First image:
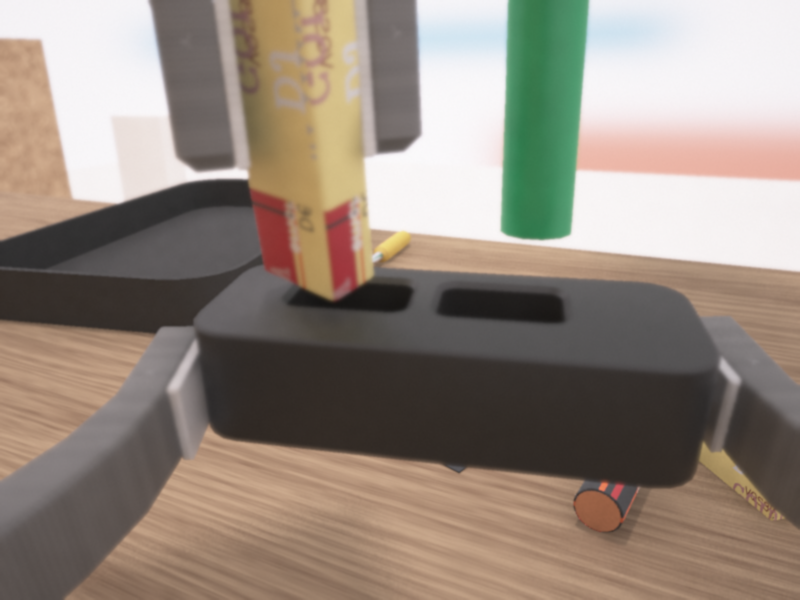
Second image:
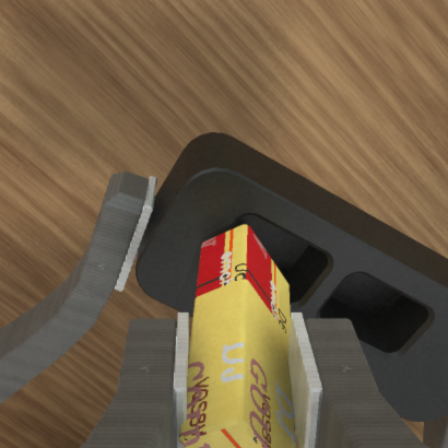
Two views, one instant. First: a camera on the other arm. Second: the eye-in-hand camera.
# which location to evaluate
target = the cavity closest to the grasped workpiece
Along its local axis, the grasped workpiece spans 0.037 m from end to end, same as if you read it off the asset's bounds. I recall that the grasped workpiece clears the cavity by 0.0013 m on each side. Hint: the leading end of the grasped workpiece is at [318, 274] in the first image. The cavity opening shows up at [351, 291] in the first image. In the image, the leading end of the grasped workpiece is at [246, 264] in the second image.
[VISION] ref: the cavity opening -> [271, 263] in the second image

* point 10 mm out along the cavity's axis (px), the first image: [348, 223]
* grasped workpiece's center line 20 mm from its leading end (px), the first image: [300, 134]
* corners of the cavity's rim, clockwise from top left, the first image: [307, 274], [416, 280], [403, 311], [281, 303]
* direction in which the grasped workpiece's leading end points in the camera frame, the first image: [0.05, 0.84, 0.55]
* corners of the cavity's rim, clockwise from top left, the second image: [245, 212], [334, 260], [295, 309], [208, 265]
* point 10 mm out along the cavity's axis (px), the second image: [278, 297]
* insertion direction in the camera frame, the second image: [-0.01, -0.51, 0.86]
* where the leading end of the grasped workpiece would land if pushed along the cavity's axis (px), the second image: [244, 255]
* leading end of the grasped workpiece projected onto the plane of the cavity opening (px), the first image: [319, 292]
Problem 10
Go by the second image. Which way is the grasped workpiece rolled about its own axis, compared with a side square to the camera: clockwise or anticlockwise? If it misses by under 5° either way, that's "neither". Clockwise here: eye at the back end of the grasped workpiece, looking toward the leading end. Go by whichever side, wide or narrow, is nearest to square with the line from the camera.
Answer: anticlockwise
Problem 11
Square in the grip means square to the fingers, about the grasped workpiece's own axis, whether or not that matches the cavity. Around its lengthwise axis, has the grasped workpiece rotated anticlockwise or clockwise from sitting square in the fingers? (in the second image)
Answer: anticlockwise
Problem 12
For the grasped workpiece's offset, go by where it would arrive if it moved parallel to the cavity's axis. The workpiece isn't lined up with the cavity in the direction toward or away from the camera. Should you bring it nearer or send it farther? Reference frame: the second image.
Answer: Farther
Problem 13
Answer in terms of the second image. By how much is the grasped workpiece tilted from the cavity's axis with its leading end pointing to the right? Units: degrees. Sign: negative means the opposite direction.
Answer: 6
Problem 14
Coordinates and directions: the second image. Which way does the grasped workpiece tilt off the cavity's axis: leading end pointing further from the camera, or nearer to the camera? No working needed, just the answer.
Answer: nearer
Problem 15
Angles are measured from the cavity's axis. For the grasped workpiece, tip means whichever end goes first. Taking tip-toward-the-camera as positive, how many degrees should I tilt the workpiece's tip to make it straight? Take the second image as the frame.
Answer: -7 degrees
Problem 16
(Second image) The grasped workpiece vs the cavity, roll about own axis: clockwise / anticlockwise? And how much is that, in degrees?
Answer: 28° clockwise
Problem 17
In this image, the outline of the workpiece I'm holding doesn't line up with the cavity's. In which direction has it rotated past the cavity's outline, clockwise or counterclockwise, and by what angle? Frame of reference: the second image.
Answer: Clockwise, 28°.
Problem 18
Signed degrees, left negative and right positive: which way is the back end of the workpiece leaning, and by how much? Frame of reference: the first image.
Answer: -3°
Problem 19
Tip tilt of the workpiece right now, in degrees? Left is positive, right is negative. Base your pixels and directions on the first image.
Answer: -3°
